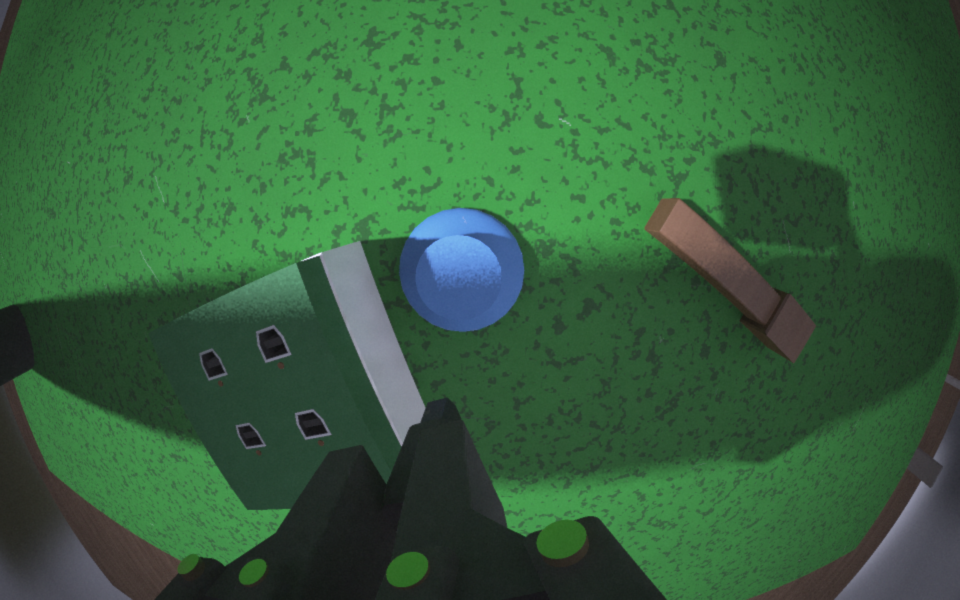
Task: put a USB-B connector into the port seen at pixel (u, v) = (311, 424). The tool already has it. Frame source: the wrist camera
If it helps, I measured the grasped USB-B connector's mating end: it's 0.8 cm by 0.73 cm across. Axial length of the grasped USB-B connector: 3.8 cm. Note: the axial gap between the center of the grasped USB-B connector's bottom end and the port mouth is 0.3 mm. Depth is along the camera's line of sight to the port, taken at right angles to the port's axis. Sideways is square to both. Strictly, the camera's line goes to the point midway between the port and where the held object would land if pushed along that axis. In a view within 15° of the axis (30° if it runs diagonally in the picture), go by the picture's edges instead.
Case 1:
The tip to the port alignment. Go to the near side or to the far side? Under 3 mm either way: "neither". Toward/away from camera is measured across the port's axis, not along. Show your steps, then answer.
Tip at [442, 410], port at [311, 424]
Gap along the axis ≈ 0.3 mm
Pushed straight in, it lands at [442, 410]
Its miss has a component of 74.3 px to the near side
Scale that way ≈ 2.83 px/mm
Offset = 74.3 / 2.83 = 26.3 mm
So: Far side

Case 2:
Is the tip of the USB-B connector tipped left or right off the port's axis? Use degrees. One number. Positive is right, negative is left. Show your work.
Tip at [442, 410]
10 mm back along its center line: [436, 432]
If it were straight, that would be at [438, 432]
The difference has a component of 1.3 px left
At about 4.13 px/mm, that's 1.3 / 4.13 = 0.3 mm
Its tail end leans asin(0.3 / 10) = 2° that way, so its tip points right
So: 2

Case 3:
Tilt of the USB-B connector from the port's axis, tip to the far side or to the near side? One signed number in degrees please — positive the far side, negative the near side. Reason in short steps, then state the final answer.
Tip at [442, 410]
10 mm back along its center line: [436, 432]
If it were straight, that would be at [438, 432]
The difference has a component of 1.2 px to the far side
At about 3.41 px/mm, that's 1.2 / 3.41 = 0.4 mm
Its tail end leans asin(0.4 / 10) = 2° that way, so its tip points to the near side
So: -2
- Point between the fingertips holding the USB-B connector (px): [416, 484]
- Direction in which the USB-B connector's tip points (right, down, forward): [0.06, -0.26, 0.96]
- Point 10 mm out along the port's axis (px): [297, 443]
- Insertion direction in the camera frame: [0.02, -0.25, 0.97]
